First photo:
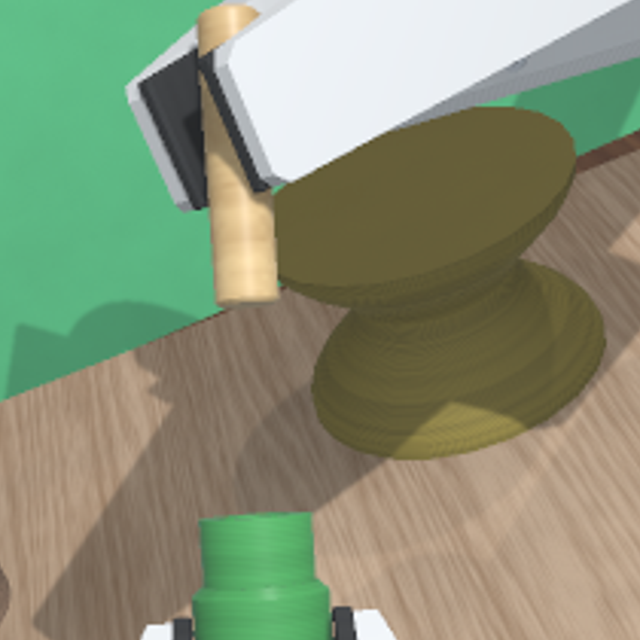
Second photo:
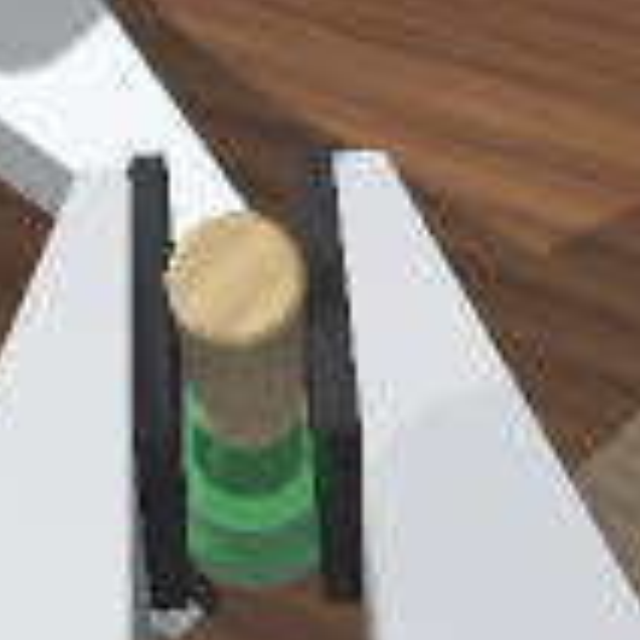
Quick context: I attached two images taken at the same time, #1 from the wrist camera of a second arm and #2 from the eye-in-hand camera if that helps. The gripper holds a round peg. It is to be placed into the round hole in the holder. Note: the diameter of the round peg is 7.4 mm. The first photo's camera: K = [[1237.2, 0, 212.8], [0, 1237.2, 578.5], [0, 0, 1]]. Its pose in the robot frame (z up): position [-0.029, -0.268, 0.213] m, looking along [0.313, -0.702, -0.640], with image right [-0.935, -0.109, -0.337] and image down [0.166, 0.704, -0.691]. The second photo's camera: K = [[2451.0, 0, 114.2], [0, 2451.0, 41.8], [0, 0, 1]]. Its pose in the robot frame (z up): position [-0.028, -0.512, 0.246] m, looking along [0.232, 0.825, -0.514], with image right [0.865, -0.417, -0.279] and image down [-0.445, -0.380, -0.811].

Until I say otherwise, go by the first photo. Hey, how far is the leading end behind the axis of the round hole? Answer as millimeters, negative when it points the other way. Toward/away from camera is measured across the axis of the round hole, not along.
+1

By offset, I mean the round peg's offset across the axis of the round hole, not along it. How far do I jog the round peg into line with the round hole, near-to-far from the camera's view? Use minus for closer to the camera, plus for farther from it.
-1 mm

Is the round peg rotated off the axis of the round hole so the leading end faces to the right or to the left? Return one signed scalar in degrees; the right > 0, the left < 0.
0

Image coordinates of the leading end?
(247, 305)

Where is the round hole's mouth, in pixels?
(254, 515)

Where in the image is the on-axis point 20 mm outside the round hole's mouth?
(242, 343)

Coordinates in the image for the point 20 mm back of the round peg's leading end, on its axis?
(235, 127)

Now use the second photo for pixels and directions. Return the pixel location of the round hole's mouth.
(249, 441)

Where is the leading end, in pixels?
(247, 394)

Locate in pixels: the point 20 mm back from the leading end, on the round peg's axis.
(240, 327)

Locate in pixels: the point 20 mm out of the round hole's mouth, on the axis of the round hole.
(246, 389)

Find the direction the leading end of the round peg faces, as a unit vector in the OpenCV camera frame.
[0.07, 0.33, 0.94]

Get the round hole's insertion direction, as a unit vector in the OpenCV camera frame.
[0.06, 0.33, 0.94]

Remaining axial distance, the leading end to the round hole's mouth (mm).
24 mm

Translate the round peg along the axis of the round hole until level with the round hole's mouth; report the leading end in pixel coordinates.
(250, 457)

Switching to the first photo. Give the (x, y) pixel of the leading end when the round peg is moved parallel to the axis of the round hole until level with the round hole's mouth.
(261, 515)

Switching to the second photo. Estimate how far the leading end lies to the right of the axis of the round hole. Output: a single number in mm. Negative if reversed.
0
